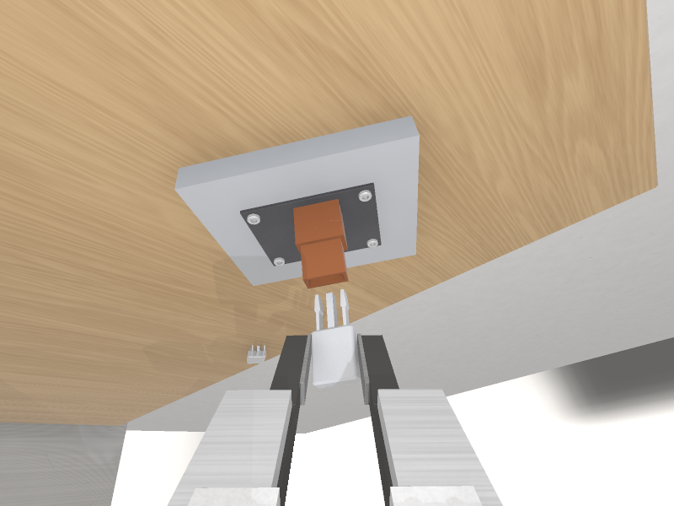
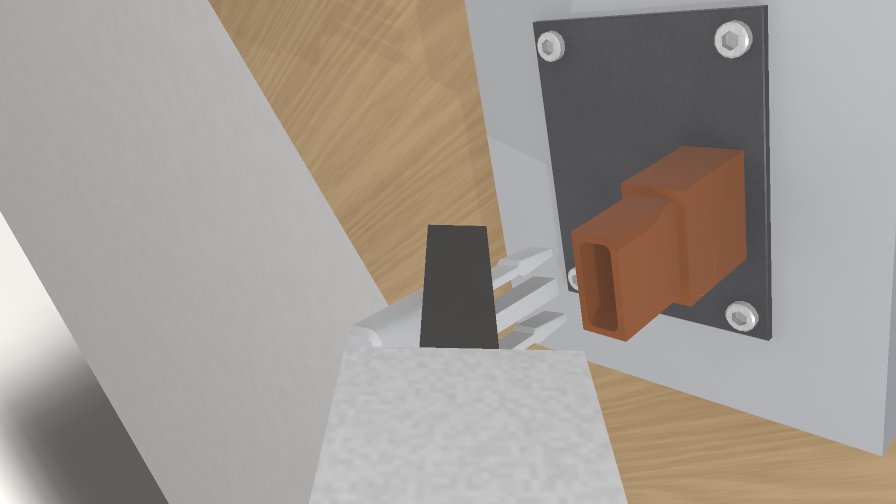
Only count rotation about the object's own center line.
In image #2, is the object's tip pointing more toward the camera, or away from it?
Away

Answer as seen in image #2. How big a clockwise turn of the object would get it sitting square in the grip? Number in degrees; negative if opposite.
18
